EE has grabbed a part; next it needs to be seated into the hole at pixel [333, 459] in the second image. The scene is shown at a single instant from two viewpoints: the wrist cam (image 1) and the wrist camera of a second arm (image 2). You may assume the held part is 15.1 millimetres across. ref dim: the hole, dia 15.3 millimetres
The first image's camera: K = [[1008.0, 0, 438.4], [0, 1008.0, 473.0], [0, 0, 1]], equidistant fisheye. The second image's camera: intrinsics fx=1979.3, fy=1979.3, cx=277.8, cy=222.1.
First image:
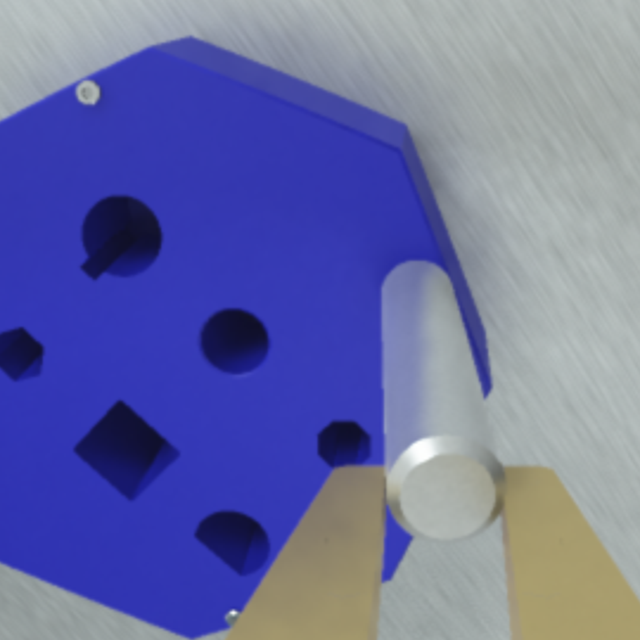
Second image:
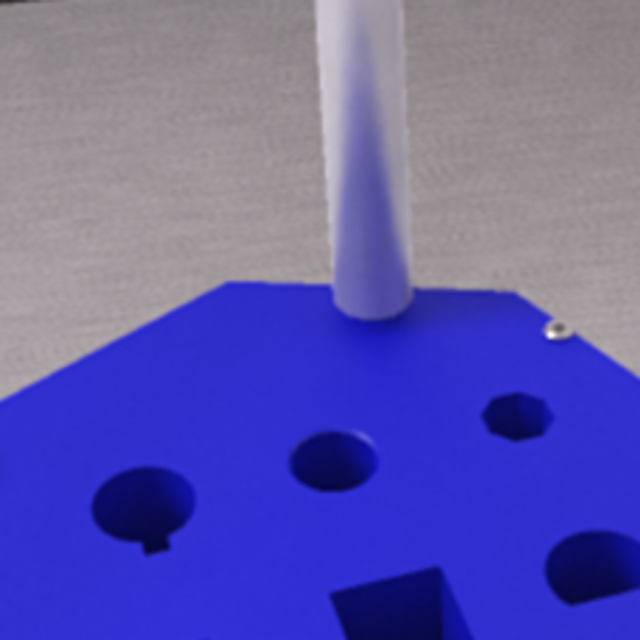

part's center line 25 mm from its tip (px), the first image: (422, 328)
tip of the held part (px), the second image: (373, 302)
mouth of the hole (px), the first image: (234, 343)
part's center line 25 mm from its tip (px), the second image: (368, 191)
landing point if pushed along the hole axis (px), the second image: (373, 308)
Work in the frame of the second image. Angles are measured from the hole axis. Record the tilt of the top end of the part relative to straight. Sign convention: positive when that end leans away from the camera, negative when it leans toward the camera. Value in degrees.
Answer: 4°
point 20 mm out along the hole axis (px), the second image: (328, 373)
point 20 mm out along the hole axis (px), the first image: (216, 377)
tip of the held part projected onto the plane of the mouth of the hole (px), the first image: (417, 291)
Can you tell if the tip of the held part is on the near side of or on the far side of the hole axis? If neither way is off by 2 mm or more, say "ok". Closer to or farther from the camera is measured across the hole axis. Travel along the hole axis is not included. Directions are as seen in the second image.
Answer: far side
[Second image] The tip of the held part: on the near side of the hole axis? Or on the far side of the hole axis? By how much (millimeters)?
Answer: 40.6 mm to the far side
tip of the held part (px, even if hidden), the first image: (417, 293)
